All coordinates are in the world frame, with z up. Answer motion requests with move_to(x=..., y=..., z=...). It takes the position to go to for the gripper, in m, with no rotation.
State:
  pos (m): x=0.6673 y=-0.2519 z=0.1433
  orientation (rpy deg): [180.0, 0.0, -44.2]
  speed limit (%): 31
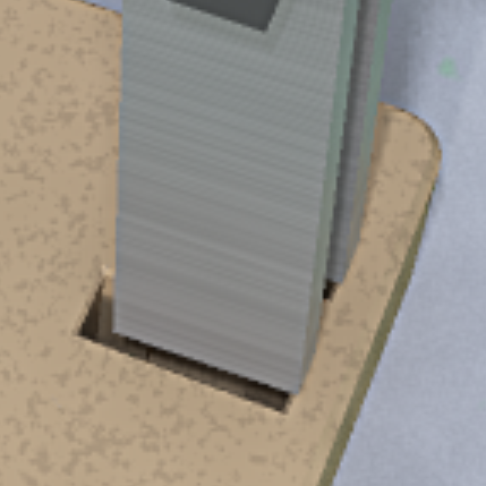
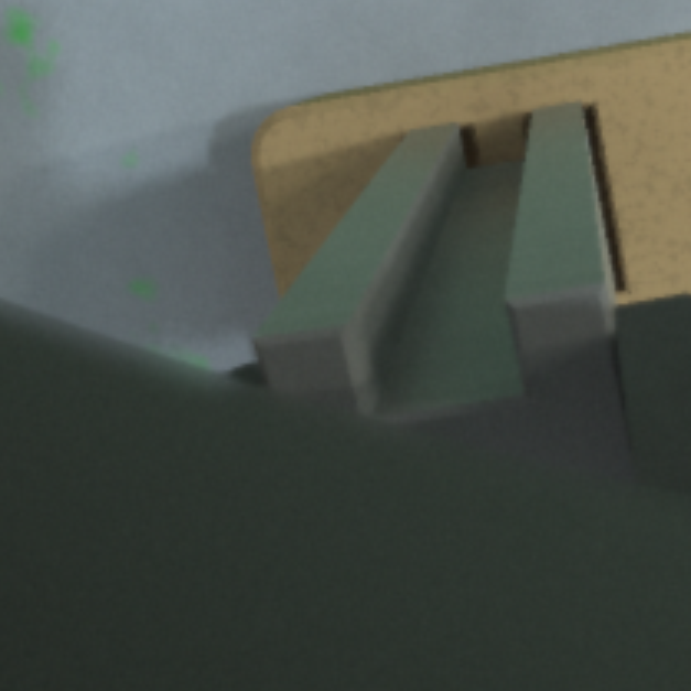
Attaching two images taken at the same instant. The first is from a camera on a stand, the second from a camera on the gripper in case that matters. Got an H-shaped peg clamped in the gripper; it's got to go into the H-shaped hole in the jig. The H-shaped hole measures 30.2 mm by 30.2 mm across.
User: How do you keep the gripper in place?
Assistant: move_to(x=0.6673, y=-0.2519, z=0.1433)
